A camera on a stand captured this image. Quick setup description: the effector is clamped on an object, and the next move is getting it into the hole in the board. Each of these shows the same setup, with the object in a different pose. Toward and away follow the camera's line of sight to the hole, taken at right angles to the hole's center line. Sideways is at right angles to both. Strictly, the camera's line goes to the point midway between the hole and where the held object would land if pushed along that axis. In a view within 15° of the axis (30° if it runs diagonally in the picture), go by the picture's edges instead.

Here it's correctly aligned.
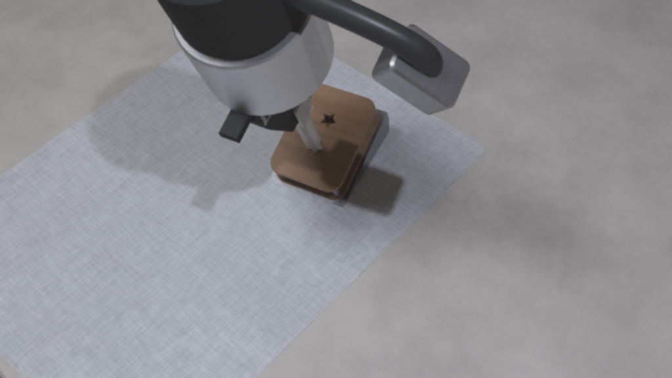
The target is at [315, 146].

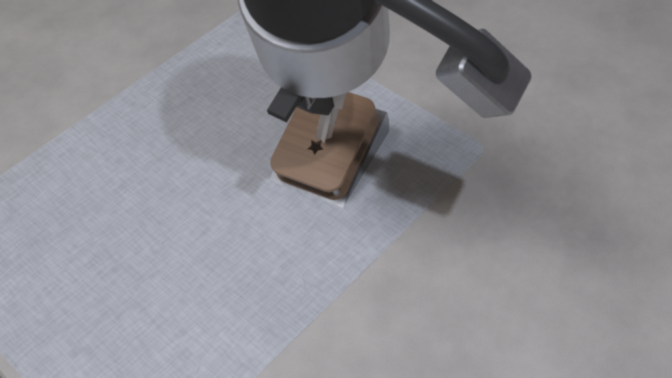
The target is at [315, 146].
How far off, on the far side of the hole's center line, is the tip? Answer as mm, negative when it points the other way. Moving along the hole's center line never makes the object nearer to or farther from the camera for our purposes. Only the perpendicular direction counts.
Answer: 4
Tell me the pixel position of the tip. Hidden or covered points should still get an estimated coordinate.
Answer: [322, 136]

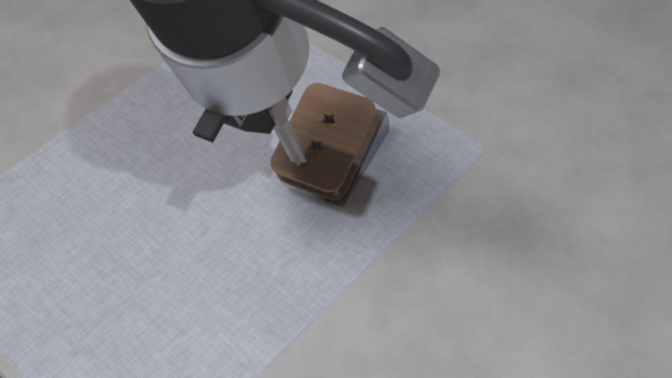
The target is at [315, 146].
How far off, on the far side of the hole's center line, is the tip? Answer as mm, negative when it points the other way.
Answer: -4
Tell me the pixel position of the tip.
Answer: [299, 159]

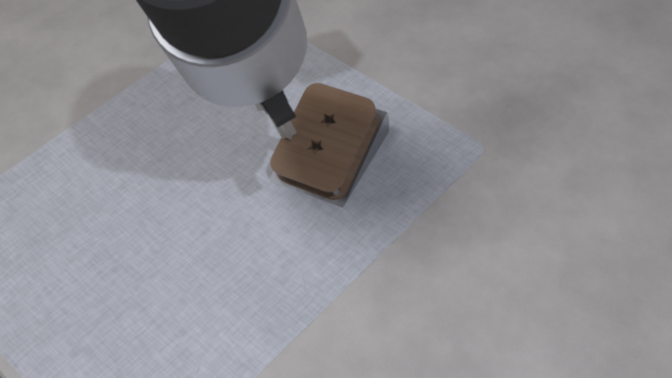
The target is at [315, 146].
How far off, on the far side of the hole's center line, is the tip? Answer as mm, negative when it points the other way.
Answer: 20
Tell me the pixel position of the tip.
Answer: [288, 133]

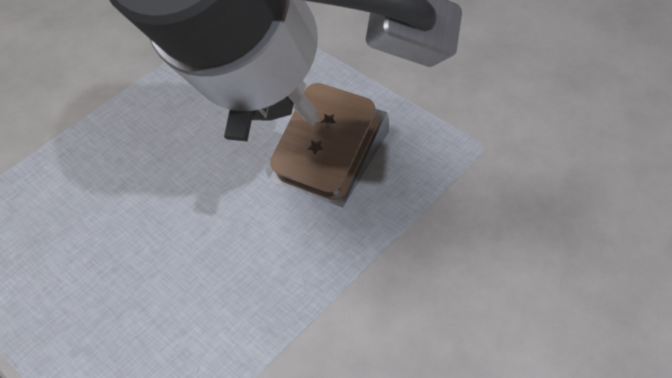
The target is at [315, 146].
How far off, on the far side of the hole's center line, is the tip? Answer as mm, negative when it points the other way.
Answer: 13
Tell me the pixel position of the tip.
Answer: [313, 119]

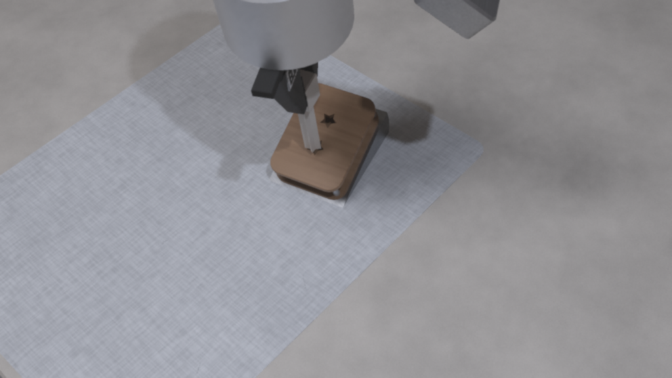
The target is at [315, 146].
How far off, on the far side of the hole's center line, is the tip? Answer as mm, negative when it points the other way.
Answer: -1
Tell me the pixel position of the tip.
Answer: [313, 146]

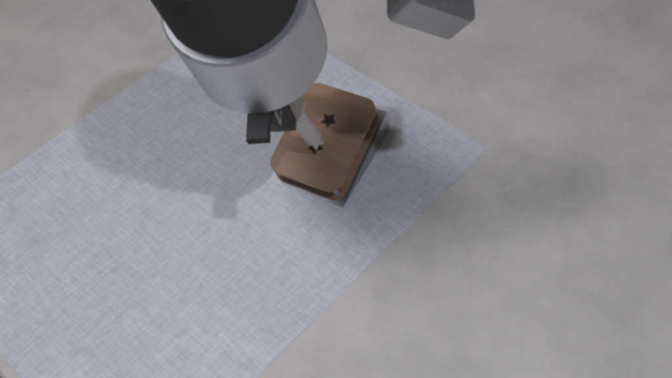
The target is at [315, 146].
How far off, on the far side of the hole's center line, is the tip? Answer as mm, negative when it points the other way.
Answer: -2
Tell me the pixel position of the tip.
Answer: [316, 142]

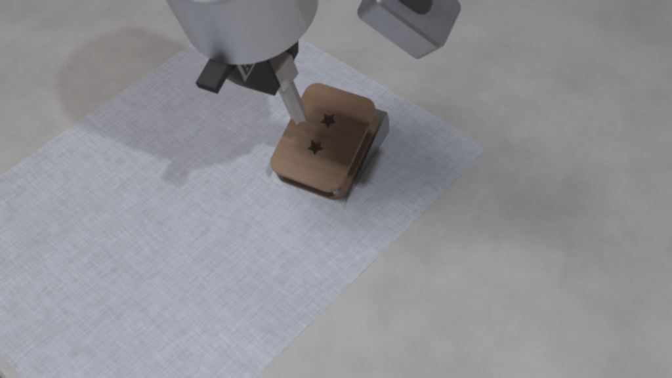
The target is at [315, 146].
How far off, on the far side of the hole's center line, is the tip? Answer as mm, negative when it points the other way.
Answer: 11
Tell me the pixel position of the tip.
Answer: [299, 117]
